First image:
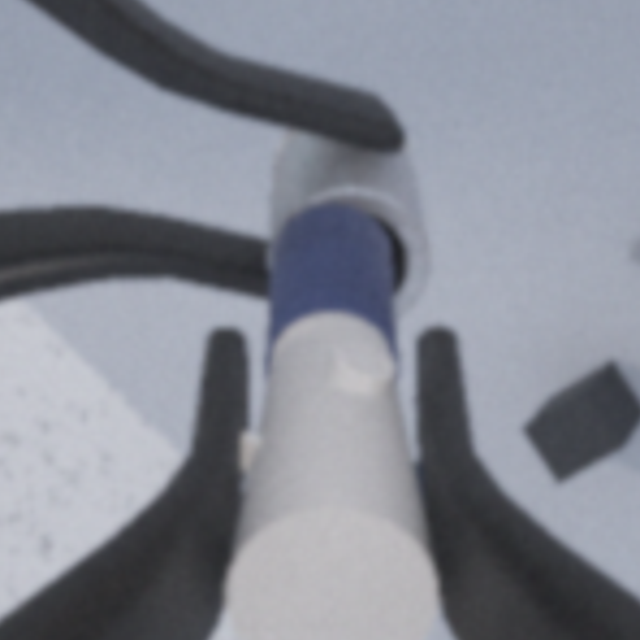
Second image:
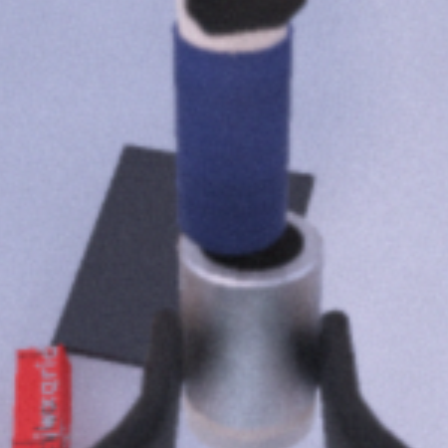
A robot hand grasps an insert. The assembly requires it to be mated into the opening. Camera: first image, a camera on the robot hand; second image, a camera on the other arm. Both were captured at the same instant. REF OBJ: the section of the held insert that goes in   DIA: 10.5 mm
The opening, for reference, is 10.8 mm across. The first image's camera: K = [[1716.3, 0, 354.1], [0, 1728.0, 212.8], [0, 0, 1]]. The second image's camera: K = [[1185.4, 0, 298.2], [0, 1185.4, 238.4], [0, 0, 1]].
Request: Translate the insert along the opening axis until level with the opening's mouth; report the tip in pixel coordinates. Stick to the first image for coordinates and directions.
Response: [331, 238]

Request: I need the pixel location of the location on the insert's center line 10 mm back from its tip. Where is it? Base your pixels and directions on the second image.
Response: [232, 133]

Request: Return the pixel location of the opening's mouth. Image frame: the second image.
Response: [251, 241]

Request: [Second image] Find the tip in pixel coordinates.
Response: [232, 223]

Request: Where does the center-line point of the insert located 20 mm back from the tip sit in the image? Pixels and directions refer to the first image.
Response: [332, 364]

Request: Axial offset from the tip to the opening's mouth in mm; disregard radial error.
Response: 3.7 mm

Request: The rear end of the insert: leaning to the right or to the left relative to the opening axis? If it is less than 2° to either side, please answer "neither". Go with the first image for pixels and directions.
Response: neither

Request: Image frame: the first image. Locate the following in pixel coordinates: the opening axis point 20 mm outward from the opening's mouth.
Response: [358, 370]

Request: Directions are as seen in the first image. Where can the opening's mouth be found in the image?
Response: [350, 264]

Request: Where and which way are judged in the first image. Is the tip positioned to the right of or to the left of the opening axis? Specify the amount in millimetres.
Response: 1.6 mm left

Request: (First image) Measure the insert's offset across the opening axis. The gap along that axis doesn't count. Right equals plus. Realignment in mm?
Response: 1.6 mm

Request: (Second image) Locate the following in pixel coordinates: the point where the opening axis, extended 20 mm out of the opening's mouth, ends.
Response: [252, 58]

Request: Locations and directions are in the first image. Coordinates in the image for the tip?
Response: [331, 256]

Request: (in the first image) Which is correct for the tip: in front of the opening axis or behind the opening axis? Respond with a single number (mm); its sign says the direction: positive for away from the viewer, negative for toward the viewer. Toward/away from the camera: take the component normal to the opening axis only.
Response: -2.7

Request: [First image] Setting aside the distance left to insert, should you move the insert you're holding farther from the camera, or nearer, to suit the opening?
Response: Farther

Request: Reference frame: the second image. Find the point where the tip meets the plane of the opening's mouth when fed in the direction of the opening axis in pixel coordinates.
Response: [232, 255]

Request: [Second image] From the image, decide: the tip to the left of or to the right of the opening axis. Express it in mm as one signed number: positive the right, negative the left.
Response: -1.9

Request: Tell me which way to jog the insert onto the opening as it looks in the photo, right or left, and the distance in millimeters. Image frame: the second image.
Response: Right, 1.9 millimeters

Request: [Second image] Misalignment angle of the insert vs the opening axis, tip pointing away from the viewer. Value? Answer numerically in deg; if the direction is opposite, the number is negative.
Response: +1
